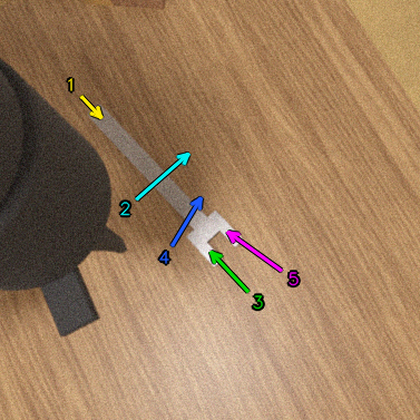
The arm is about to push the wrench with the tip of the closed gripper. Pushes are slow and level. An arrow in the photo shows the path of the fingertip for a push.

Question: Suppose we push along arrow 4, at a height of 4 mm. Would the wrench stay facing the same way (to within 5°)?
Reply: No
